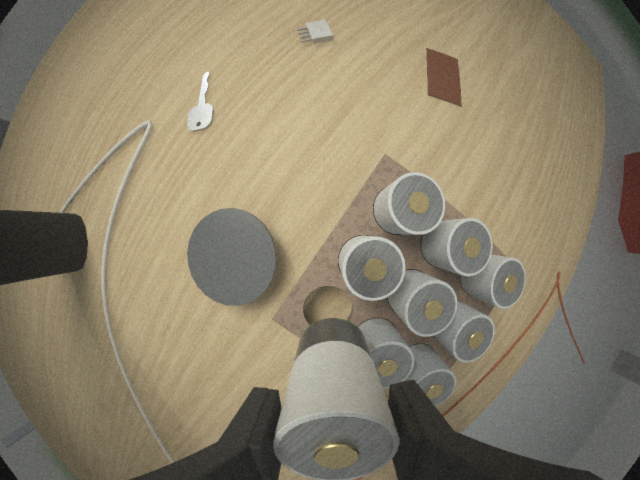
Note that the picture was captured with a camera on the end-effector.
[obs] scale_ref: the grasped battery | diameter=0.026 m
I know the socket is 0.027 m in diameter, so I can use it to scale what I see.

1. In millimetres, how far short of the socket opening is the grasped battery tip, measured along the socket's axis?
40.2 mm
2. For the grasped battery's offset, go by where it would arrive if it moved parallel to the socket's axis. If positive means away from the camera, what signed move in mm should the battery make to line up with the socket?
-2.5 mm
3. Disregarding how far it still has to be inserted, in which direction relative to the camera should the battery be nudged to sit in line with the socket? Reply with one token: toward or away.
toward
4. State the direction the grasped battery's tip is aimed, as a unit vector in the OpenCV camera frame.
[0.03, -0.04, 1.00]
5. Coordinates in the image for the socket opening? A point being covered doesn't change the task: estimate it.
(327,310)
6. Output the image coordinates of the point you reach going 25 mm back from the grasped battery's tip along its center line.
(334,387)
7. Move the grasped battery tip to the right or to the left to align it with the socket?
left
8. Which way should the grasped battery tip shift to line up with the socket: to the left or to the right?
left
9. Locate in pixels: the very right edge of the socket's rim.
(352,308)
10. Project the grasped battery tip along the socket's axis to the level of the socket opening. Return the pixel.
(330,314)
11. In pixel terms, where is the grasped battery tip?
(332,348)
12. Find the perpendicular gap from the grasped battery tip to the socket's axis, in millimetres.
2.9
